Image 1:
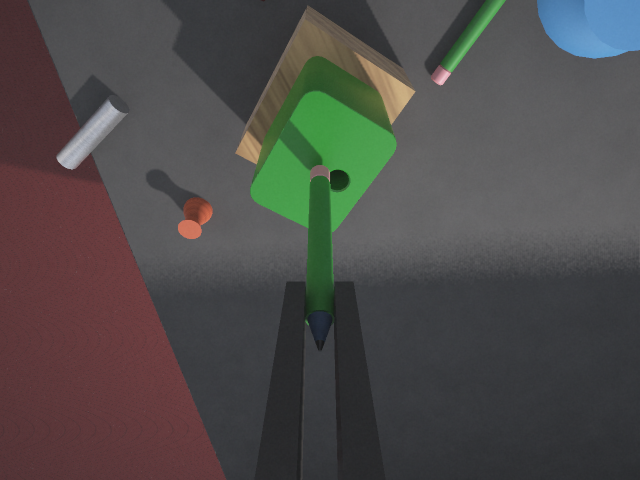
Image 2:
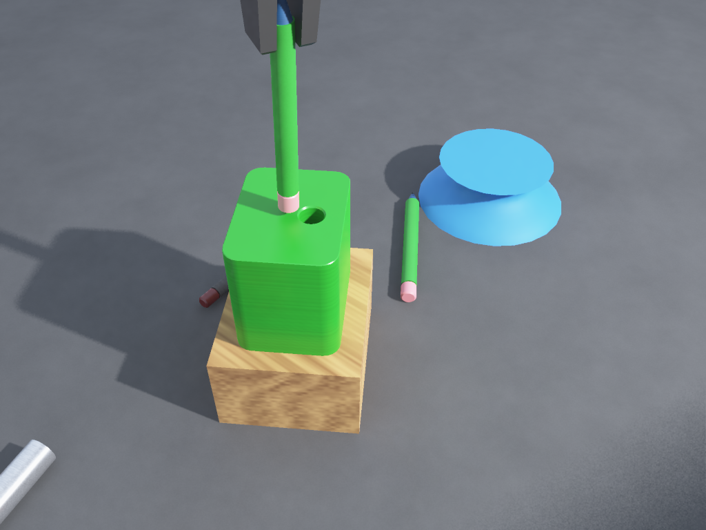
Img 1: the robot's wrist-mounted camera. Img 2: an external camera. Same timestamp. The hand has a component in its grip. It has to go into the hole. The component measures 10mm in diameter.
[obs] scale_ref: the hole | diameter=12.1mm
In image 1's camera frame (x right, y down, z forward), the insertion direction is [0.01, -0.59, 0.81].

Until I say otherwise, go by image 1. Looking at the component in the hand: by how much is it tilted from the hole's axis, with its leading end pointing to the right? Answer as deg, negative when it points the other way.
-0.4
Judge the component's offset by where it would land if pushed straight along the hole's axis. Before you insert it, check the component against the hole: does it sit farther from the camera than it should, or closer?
Closer
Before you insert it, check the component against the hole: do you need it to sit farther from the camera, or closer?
Farther
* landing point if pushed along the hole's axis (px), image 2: x=289, y=212
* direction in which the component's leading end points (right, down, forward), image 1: [0.00, -0.64, 0.77]
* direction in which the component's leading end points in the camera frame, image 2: [-0.04, 0.68, 0.73]
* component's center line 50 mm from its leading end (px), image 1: x=320, y=235
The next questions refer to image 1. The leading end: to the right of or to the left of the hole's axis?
left
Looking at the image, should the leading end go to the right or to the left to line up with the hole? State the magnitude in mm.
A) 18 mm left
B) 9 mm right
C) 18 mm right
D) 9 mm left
B
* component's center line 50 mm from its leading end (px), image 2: x=285, y=119
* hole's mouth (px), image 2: x=311, y=214
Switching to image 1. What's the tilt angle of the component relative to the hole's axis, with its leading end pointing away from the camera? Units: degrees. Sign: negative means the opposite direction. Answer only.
-3.8
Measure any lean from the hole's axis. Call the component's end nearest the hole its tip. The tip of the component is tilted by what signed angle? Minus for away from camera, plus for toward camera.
+3.8°
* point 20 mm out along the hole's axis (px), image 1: x=338, y=200
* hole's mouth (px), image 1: x=337, y=180
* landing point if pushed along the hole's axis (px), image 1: x=320, y=169
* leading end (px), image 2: x=288, y=207
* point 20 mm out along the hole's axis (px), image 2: x=309, y=180
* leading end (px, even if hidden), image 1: x=320, y=172
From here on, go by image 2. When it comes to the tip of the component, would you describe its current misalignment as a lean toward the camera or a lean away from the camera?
Away
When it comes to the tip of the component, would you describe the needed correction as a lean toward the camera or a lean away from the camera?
Toward
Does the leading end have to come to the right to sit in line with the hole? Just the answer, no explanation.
yes
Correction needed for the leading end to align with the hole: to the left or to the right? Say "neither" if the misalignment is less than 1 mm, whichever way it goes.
right
